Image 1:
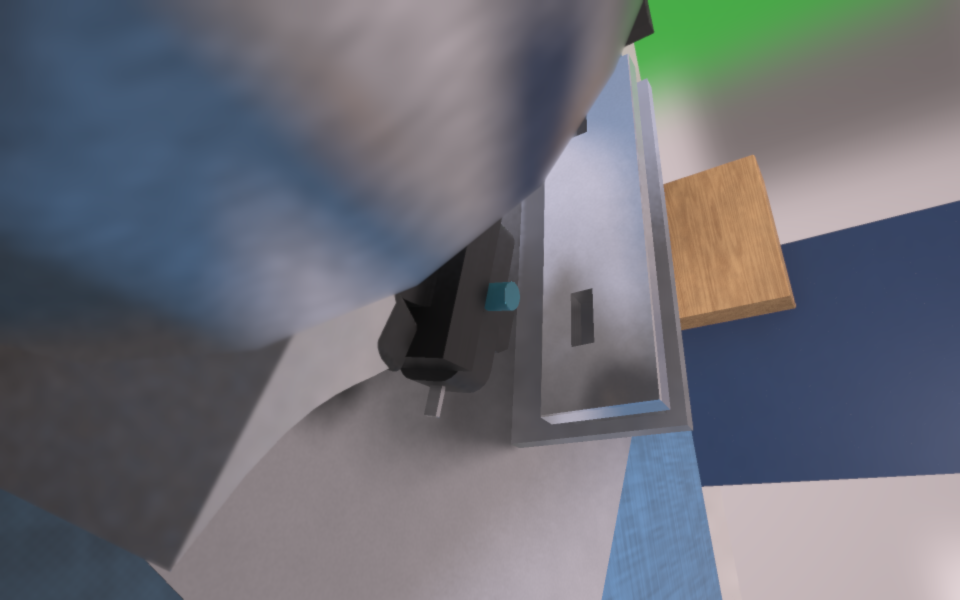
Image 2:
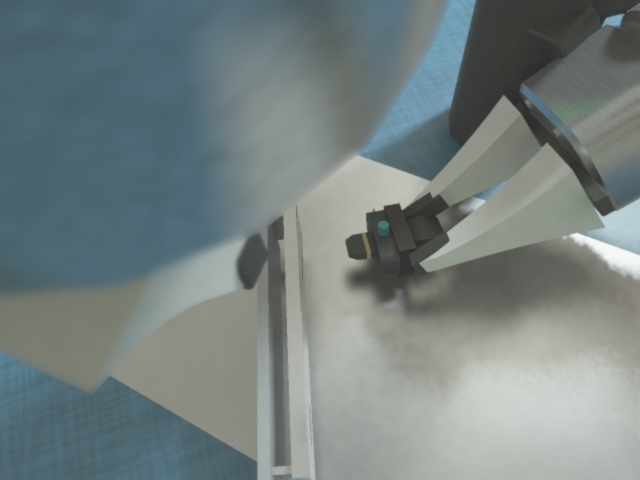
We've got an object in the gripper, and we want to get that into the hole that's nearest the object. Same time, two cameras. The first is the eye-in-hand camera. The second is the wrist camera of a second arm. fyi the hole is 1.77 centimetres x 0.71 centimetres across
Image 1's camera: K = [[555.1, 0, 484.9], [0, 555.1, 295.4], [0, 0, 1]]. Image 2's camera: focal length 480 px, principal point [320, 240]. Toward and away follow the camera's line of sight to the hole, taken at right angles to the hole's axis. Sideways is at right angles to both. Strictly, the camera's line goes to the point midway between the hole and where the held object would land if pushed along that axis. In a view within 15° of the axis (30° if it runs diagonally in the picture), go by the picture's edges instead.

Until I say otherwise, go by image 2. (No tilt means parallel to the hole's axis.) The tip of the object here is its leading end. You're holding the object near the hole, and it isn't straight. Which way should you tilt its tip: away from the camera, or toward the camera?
away
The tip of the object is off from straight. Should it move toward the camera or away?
away
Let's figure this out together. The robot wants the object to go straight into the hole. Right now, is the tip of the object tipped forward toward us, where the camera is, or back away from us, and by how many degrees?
Forward toward us, 3 degrees.
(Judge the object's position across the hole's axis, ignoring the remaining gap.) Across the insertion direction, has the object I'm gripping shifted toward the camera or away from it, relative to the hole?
It has shifted away from the camera.
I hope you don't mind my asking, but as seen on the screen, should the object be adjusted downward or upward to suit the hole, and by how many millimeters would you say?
Downward, 7.4 mm
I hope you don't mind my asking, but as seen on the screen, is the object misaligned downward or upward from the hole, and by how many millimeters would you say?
Upward, 7.4 mm
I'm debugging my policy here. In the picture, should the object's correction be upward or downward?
Downward
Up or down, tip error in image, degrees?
Down 5°
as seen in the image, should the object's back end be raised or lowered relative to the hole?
it should be lowered.
